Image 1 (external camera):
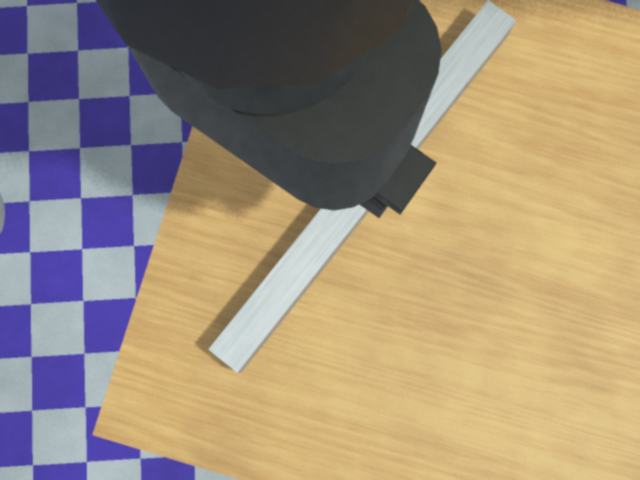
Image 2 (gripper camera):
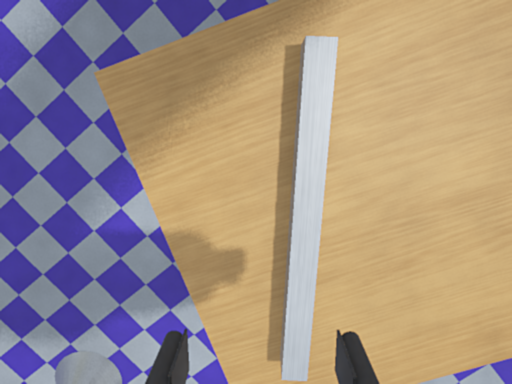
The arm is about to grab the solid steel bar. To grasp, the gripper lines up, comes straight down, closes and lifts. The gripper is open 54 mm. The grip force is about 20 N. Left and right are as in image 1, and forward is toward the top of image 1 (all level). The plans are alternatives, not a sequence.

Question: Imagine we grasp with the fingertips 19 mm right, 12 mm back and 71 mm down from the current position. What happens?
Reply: The fingers miss it, and close on air.

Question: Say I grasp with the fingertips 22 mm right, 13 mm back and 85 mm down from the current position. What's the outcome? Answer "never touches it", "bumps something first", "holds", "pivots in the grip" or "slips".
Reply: holds

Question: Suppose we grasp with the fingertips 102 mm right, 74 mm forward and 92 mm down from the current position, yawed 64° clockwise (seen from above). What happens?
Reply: It slips out as the fingers close.

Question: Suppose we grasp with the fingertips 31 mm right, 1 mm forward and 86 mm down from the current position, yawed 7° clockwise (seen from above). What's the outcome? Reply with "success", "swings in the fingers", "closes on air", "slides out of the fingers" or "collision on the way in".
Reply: success

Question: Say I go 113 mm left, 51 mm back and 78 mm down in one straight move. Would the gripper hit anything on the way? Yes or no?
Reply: No

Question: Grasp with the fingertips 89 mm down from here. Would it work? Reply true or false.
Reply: false

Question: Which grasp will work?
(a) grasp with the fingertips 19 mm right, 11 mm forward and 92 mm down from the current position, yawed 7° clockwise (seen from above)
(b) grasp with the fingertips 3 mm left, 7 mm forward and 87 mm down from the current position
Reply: (a)

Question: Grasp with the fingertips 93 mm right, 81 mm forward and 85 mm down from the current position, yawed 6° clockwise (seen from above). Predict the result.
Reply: It swings in the fingers, since they grip too far from its center of mass.

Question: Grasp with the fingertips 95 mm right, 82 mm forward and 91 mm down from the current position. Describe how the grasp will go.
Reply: It swings in the fingers, since they grip too far from its center of mass.

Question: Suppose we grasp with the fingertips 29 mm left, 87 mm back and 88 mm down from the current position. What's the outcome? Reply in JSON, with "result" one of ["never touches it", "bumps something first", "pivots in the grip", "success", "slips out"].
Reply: {"result": "pivots in the grip"}
